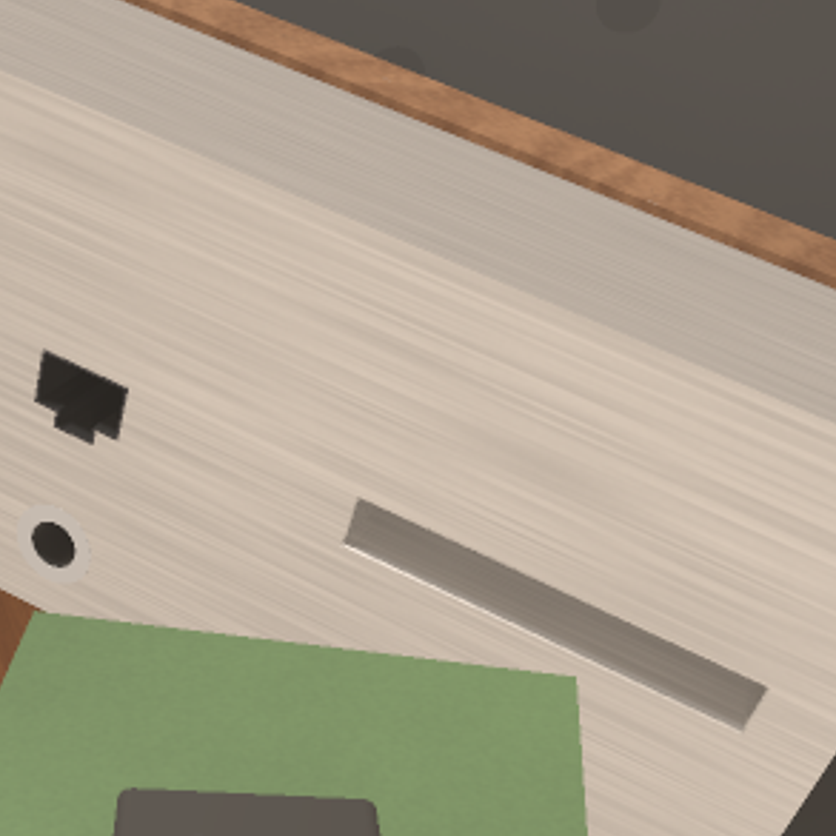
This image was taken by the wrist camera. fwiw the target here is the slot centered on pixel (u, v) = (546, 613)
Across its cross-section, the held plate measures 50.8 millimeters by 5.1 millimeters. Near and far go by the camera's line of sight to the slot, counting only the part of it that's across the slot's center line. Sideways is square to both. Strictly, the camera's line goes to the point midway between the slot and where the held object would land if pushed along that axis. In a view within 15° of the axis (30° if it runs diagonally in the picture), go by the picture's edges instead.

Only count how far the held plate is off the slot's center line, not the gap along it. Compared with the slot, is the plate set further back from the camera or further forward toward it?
Further forward
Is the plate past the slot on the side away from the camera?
No
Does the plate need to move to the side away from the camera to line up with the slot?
Yes
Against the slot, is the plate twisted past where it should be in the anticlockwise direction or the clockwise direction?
anticlockwise
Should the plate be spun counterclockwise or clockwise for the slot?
Clockwise
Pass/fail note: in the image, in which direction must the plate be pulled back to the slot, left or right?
Right
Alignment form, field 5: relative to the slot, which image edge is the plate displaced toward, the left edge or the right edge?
Left edge
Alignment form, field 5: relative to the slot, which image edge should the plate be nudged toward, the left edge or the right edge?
Right edge
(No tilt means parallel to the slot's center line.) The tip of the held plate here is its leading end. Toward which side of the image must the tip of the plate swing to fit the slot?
Right
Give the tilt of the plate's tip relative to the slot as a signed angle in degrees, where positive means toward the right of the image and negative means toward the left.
-17°
